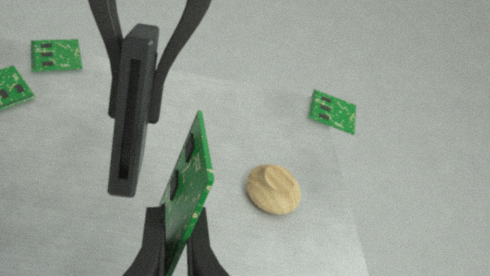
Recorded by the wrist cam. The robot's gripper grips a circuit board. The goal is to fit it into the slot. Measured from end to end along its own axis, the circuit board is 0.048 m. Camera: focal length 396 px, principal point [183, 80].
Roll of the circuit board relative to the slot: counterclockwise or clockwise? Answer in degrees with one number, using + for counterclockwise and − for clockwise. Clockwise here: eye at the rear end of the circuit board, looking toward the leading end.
-13

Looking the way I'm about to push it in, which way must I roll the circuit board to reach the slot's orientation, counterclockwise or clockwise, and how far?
Counterclockwise, 13°.

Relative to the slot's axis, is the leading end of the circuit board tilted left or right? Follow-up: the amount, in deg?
Left, 1°

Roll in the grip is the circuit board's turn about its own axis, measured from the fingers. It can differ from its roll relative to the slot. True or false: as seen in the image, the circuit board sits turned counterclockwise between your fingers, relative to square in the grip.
False

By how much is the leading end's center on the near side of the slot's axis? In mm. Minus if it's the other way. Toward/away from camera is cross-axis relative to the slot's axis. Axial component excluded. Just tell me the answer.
-10

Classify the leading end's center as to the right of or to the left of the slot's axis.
Right
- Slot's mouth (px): [129, 121]
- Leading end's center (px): [176, 166]
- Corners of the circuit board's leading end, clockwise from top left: [197, 110], [201, 112], [157, 218], [153, 217]
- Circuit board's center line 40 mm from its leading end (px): [176, 238]
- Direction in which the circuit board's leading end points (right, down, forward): [-0.02, -0.27, 0.96]
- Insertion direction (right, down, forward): [0.00, -0.26, 0.96]
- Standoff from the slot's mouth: 9 mm
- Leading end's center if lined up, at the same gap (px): [125, 131]
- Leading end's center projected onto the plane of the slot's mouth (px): [177, 155]
